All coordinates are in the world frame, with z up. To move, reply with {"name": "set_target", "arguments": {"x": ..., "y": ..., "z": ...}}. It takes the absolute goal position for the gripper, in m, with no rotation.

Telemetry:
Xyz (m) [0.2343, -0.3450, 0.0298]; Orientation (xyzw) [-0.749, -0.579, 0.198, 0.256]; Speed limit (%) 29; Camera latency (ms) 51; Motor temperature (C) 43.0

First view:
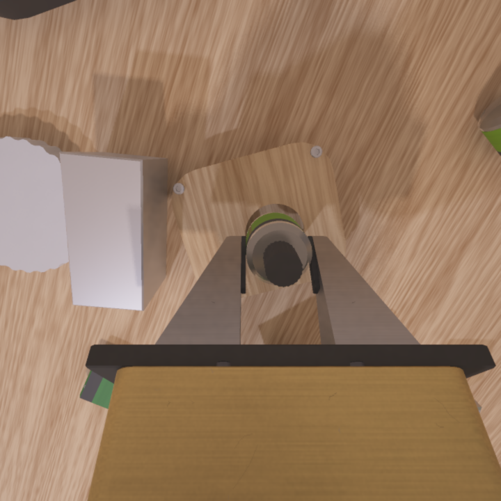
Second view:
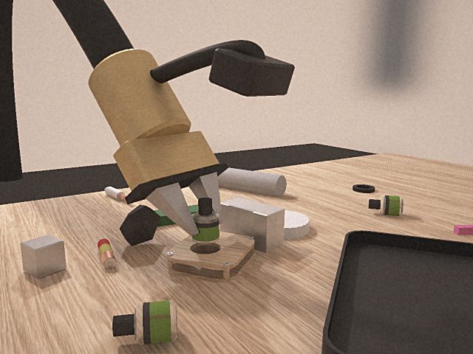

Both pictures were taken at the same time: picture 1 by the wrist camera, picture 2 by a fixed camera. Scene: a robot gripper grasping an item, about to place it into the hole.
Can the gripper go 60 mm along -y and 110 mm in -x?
{"name": "set_target", "arguments": {"x": 0.1243, "y": -0.4050, "z": 0.0298}}
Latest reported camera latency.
51 ms
